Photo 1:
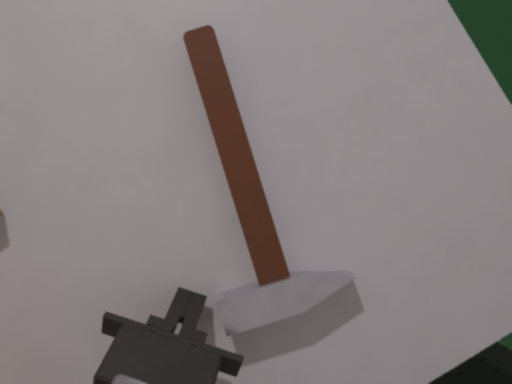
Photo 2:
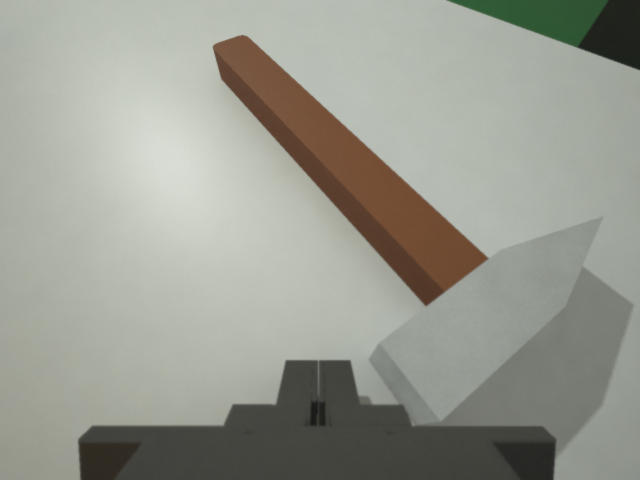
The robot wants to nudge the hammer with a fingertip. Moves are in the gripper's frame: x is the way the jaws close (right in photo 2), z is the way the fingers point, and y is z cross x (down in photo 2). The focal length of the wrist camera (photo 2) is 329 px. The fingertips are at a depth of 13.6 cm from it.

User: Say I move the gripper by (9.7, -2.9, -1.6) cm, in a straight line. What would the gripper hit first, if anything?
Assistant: The hammer
